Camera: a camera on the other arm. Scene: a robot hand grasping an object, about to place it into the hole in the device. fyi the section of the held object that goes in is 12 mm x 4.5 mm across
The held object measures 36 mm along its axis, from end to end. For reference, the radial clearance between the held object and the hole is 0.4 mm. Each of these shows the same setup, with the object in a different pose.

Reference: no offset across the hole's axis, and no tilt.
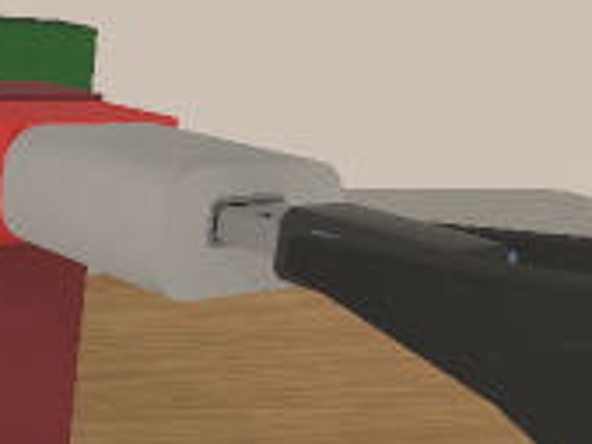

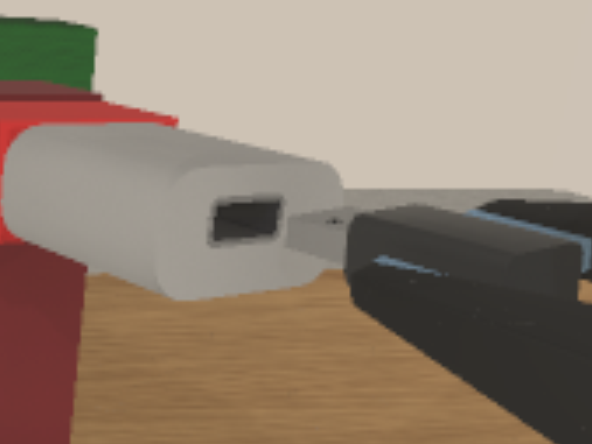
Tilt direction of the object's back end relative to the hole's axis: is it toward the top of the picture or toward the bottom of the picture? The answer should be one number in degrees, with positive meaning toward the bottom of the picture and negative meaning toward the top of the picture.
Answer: 0

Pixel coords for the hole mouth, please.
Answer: (246, 220)

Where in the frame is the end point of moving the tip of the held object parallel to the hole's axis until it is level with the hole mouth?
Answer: (287, 217)

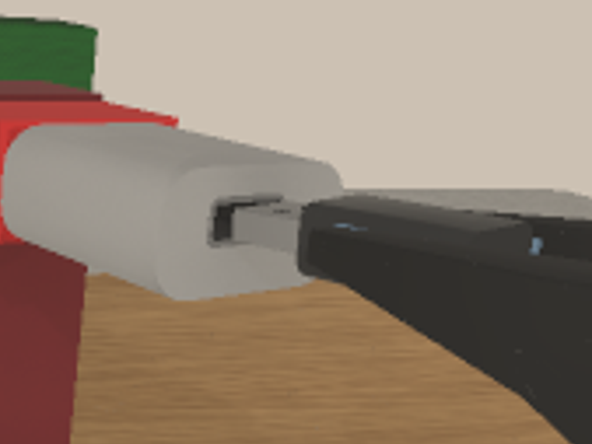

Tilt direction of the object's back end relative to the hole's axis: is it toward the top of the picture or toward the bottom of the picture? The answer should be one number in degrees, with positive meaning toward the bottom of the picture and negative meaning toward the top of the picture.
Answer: -4

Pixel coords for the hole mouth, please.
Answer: (246, 220)

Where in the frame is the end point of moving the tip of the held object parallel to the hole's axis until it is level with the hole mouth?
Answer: (257, 219)

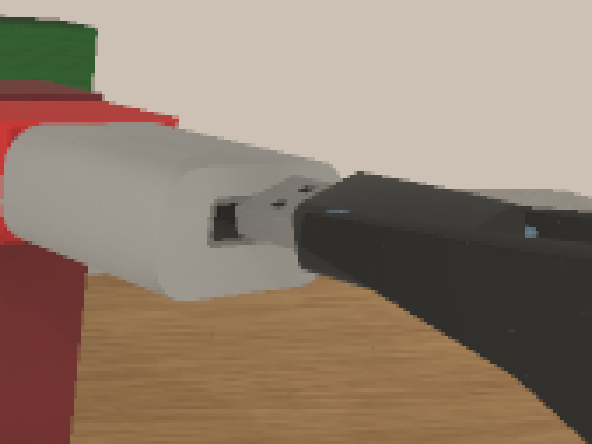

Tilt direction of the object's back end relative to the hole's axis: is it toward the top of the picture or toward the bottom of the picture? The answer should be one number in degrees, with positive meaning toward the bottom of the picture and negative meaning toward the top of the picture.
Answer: -2

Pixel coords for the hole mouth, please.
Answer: (246, 220)

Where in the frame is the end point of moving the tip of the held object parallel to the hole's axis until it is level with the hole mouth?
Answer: (264, 204)

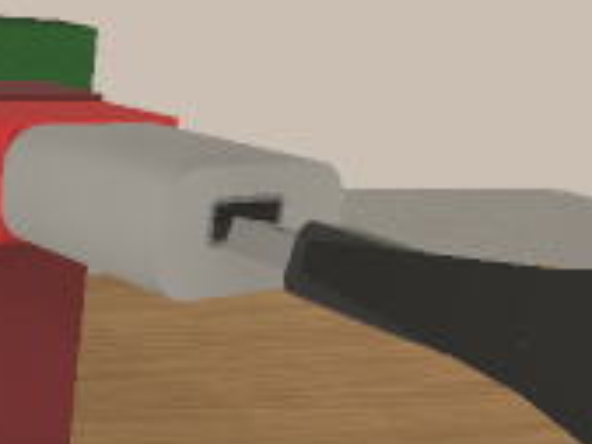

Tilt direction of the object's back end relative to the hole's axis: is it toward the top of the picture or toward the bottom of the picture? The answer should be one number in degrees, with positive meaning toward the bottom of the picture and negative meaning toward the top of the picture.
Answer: 2

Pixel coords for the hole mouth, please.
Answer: (246, 220)

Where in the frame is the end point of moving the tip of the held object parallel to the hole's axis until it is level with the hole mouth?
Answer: (244, 232)

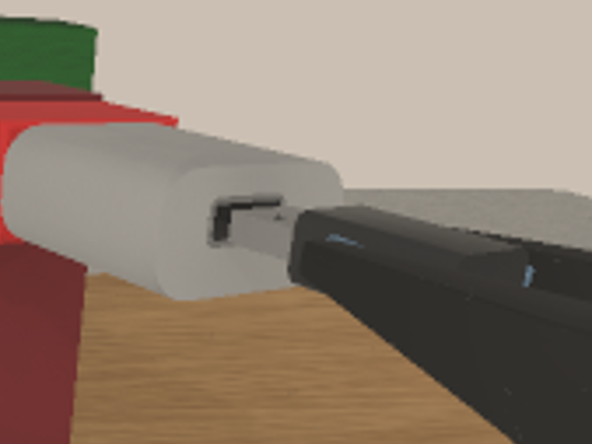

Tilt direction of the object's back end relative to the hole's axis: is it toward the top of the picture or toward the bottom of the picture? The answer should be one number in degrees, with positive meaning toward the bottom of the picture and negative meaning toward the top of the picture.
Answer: 0

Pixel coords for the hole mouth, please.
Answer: (246, 220)

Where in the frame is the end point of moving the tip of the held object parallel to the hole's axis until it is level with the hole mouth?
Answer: (246, 219)

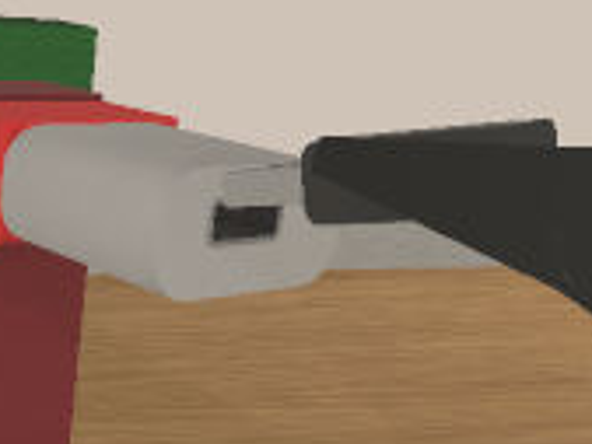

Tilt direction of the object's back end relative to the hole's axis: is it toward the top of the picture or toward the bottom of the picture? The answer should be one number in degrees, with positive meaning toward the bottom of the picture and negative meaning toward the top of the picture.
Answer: -16

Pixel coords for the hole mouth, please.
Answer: (246, 220)

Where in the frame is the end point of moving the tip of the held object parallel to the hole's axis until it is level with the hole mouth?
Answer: (207, 174)

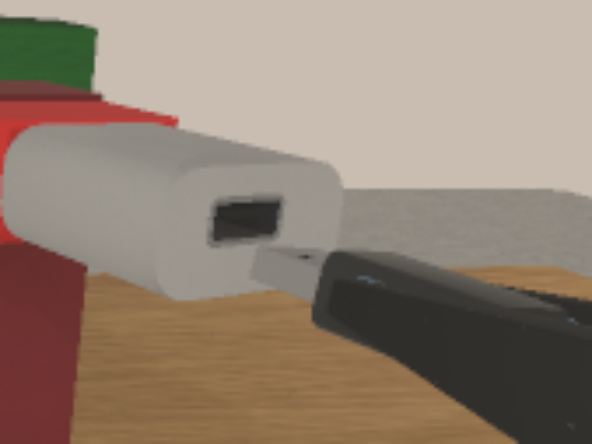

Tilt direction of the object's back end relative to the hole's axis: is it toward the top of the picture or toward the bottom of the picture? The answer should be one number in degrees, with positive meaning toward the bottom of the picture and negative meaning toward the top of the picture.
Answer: 1

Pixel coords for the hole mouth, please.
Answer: (246, 220)

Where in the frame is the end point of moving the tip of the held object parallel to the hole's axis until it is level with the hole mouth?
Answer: (222, 242)
